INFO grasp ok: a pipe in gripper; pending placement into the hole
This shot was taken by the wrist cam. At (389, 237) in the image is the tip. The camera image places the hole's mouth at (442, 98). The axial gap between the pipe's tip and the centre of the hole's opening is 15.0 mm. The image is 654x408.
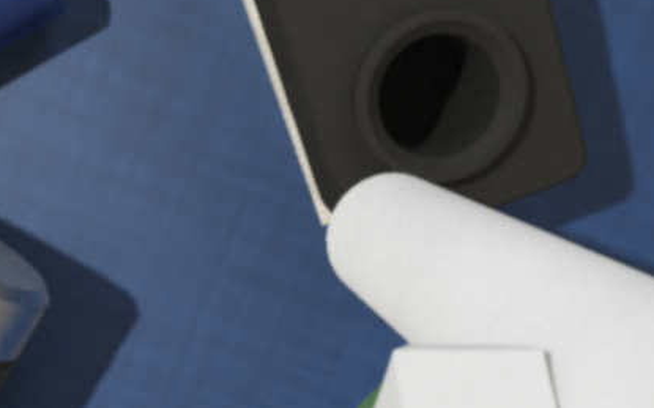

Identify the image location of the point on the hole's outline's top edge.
(447, 33)

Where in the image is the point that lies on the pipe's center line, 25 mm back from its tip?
(451, 276)

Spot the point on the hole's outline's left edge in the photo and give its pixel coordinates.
(380, 98)

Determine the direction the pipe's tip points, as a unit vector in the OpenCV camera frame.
[-0.09, -0.28, 0.96]

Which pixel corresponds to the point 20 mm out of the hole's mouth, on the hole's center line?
(484, 113)

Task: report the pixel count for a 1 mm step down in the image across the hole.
6.8

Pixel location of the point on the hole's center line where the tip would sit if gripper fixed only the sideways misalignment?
(473, 109)

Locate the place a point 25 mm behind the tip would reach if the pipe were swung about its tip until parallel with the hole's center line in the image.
(437, 285)

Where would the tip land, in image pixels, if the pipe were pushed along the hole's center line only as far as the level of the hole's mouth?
(367, 214)

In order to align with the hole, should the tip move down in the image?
No

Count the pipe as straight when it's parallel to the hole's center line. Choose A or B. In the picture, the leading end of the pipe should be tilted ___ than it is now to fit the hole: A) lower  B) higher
B

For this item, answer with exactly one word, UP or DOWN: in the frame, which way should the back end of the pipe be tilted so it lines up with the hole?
DOWN

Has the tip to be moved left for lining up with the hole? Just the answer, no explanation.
No

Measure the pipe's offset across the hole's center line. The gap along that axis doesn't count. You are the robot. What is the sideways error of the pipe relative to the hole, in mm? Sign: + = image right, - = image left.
-10.2 mm
